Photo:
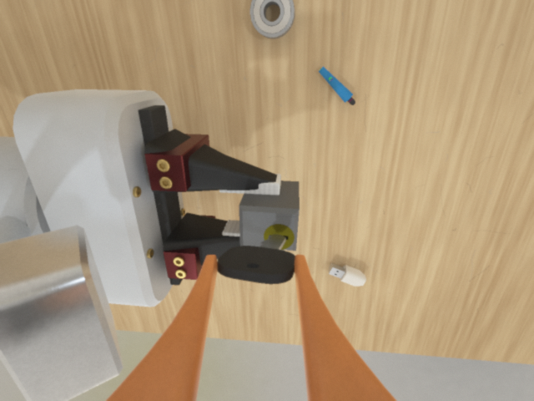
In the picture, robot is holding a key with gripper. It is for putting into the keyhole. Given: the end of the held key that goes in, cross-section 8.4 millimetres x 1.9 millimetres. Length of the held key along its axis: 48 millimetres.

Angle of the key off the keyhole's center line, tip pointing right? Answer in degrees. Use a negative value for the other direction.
9
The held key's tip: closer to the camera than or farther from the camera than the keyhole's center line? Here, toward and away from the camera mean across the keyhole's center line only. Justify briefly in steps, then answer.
Tip at (277,236), keyhole at (278,237)
Gap along the axis ≈ 1.9 mm
Pushed straight in, it lands at (277,234)
Its miss has a component of 2.9 px closer to the camera
Scale that way ≈ 1.82 px/mm
Offset = 2.9 / 1.82 = 1.6 mm
Answer: closer
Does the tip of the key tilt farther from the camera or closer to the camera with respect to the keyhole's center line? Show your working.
Tip at (277,236)
30 mm back along its center line: (262,257)
If it were straight, that would be at (272,282)
The difference has a component of 20.2 px closer to the camera
At about 2.21 px/mm, that's 20.2 / 2.21 = 9.1 mm
Its tail end leans asin(9.1 / 30) = 18° that way, so its tip points farther from the camera
Answer: farther
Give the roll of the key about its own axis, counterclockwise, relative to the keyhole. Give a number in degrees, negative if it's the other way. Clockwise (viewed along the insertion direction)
0
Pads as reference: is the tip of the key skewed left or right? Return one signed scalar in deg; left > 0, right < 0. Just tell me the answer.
-13
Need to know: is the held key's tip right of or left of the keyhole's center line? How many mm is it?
0.6 mm left
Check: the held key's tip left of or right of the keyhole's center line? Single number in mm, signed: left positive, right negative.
0.6
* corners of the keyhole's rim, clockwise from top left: (269,234), (288,235), (288,239), (269,238)
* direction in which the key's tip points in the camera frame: [0.22, -0.12, 0.97]
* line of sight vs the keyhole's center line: 33°
